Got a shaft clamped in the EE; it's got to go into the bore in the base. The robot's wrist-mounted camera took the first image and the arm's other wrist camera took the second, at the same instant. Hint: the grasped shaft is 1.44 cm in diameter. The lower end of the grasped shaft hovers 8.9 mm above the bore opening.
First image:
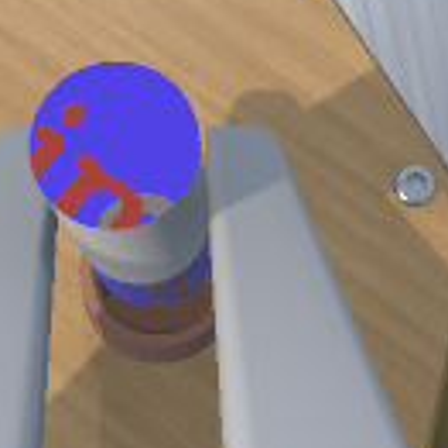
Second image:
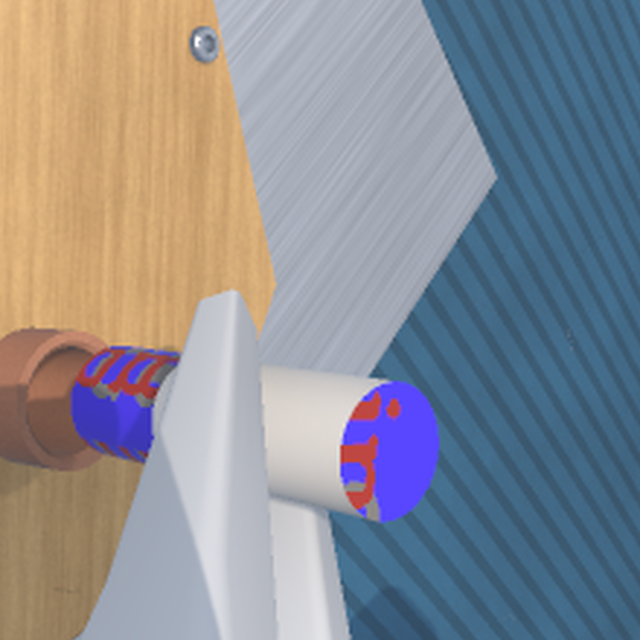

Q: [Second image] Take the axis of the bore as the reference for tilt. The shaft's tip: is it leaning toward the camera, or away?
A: away

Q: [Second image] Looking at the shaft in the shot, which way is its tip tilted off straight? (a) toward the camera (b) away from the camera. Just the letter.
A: b

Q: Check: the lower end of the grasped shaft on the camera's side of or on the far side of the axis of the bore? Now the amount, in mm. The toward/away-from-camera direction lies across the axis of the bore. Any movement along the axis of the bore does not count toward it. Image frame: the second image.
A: camera's side, 0.1 mm

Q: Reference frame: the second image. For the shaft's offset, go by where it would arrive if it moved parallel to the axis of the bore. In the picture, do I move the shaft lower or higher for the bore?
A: Move it lower in the picture.

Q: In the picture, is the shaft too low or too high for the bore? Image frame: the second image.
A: It's too high in the picture.

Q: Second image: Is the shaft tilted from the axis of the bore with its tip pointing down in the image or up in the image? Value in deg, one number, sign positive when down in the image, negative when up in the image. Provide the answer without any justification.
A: -2

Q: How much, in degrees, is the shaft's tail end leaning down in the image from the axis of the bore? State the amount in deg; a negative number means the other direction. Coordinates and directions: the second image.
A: 2

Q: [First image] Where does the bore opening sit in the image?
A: (158, 268)

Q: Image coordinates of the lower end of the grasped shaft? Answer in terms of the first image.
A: (152, 243)

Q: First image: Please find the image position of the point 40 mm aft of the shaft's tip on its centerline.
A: (123, 168)

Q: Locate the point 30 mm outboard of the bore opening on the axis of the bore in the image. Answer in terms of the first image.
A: (157, 187)

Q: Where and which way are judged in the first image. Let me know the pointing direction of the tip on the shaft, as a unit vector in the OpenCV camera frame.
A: [0.08, 0.21, 0.97]

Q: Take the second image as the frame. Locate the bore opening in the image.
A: (73, 401)

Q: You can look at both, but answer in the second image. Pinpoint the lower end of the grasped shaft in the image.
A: (118, 400)

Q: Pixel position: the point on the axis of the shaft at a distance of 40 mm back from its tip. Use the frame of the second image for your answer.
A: (328, 440)

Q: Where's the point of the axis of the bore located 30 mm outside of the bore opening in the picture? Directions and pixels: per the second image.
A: (236, 420)

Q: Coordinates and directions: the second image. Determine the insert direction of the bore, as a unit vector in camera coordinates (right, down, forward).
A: [-0.74, -0.08, 0.66]

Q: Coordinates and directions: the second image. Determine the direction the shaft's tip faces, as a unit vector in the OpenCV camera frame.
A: [-0.65, -0.11, 0.75]

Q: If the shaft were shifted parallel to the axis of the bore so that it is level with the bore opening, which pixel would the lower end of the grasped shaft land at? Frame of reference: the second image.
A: (73, 395)

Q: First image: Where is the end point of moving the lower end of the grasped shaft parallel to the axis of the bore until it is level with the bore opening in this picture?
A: (153, 264)

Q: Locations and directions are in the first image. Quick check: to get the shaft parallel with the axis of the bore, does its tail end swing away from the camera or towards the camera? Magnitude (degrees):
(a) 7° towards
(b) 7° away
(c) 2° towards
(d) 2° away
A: b
